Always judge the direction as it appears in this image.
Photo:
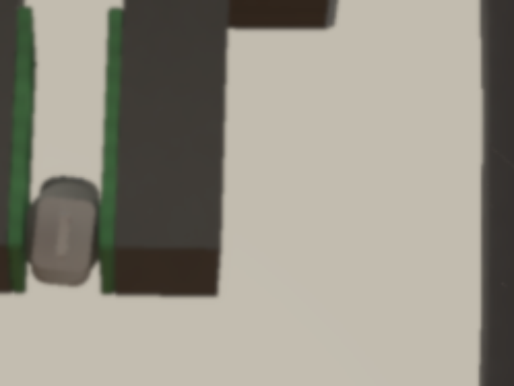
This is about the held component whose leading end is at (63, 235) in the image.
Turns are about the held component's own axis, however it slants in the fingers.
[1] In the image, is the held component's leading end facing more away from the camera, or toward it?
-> Toward
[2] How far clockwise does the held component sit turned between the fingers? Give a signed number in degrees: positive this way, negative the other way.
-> +5
